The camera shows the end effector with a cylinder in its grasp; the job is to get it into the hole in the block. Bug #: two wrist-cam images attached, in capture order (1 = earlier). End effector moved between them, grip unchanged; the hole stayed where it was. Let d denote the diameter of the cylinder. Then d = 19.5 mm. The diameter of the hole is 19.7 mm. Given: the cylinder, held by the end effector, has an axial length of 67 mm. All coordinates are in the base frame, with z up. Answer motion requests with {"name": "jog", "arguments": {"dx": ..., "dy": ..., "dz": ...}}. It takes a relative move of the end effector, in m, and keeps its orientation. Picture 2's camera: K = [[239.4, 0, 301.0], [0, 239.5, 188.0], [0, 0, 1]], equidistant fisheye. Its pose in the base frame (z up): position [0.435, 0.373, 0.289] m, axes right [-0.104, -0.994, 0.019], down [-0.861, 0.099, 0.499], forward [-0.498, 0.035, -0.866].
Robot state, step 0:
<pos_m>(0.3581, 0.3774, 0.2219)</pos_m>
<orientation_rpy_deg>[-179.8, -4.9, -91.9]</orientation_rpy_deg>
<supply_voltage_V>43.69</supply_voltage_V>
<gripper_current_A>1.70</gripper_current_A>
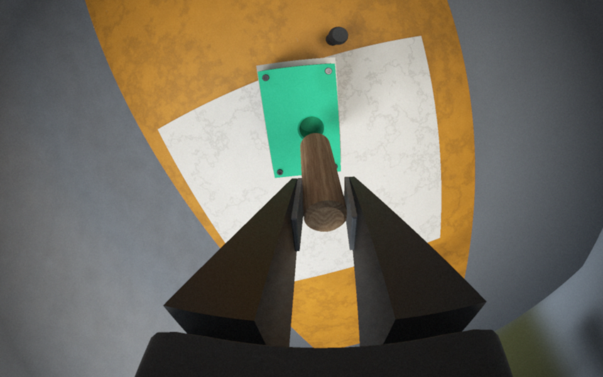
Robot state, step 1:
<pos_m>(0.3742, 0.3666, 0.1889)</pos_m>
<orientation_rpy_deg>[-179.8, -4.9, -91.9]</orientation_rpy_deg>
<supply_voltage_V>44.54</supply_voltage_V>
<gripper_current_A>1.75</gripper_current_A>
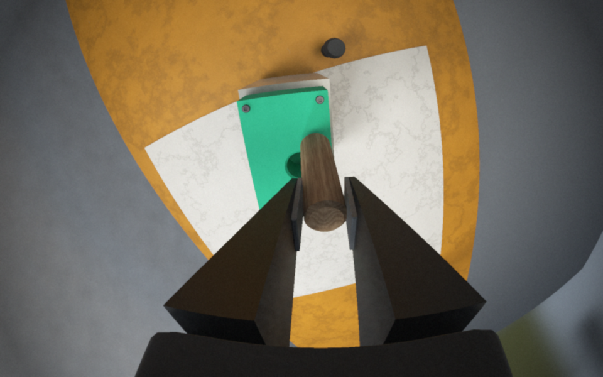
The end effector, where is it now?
(0.3742, 0.3666, 0.1889)
